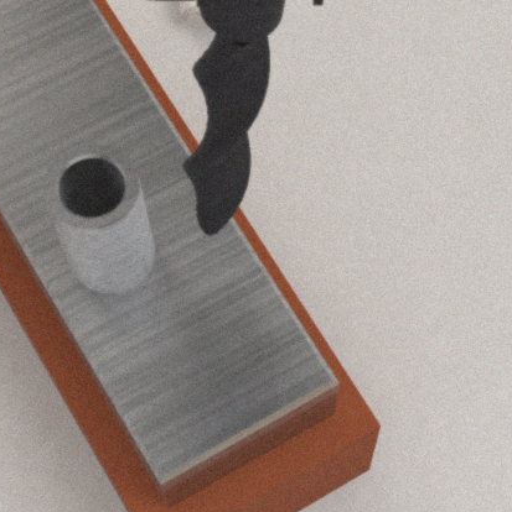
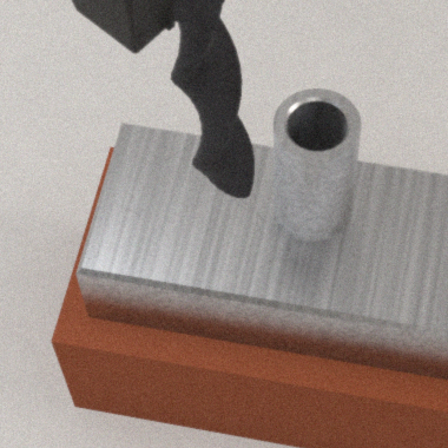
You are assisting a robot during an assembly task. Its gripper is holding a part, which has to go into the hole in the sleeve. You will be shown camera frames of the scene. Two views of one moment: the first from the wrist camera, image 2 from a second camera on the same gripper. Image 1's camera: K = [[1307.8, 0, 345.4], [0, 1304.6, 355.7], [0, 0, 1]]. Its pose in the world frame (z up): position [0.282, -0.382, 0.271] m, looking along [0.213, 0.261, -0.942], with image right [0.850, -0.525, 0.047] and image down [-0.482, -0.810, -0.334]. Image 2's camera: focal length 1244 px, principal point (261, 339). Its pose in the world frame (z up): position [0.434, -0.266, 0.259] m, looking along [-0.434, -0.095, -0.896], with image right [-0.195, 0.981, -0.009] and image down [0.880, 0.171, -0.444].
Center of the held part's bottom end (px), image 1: (210, 207)
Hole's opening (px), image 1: (91, 186)
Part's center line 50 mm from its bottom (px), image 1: (238, 22)
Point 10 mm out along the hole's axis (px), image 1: (82, 156)
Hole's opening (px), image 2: (317, 124)
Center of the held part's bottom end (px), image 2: (226, 178)
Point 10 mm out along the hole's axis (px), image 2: (319, 88)
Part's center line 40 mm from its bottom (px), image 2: (200, 46)
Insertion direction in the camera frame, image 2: [0.01, 0.44, 0.90]
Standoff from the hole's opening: 0.5 mm
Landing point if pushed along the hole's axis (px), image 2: (226, 180)
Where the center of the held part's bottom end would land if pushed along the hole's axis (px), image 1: (210, 208)
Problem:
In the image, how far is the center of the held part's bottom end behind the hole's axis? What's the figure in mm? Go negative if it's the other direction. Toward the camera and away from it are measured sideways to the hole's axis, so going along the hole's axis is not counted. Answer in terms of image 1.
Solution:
-7.9
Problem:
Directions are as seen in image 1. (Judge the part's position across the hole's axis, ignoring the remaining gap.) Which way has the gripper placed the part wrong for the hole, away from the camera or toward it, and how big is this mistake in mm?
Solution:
Toward the camera, 7.9 mm.
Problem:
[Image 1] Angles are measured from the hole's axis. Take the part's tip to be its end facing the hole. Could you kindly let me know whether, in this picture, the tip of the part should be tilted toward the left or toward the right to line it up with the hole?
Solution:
The tip should be tilted toward the right.
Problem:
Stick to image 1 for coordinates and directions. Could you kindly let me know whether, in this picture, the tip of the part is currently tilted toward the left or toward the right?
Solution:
The tip is tilted toward the left.
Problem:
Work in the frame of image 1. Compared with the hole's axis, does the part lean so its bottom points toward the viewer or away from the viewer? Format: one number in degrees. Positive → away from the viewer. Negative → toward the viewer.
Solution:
-0.2
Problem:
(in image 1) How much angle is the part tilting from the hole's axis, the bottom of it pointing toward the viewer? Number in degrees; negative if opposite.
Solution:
+0.2
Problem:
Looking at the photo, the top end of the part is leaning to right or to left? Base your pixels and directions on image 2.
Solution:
left
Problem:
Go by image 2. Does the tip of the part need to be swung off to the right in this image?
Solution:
No.
